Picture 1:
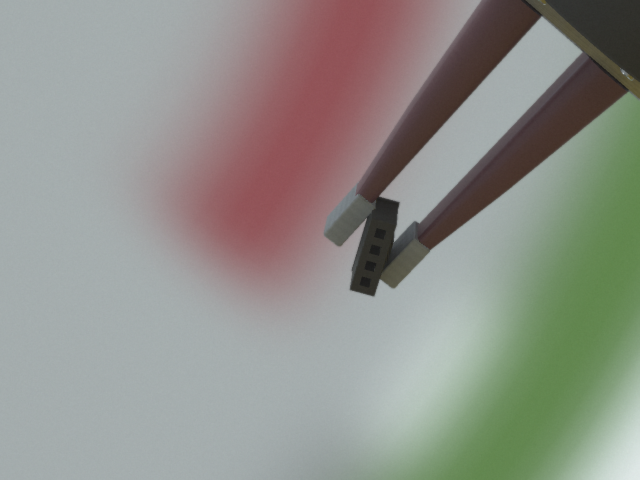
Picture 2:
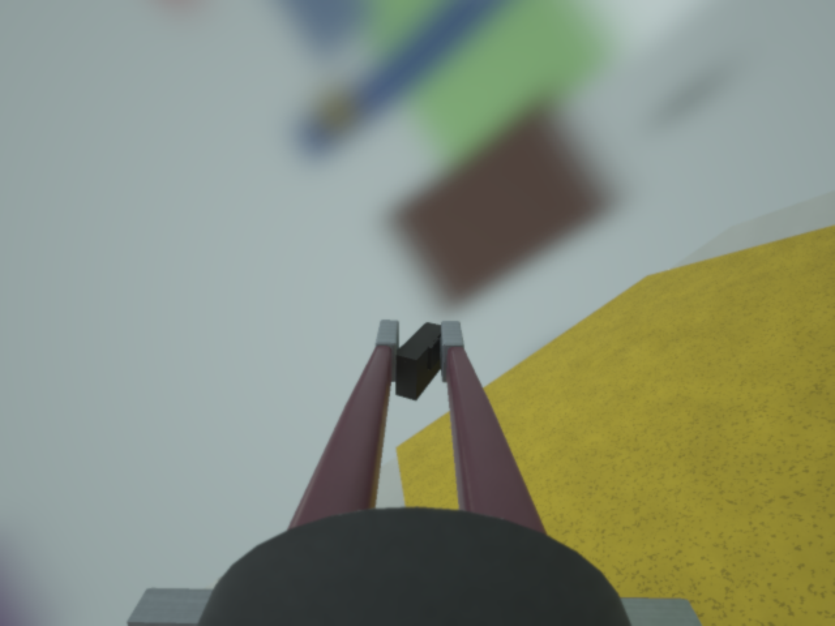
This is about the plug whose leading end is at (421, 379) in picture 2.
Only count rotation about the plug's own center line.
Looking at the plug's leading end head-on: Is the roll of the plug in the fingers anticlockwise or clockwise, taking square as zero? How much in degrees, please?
24° anticlockwise
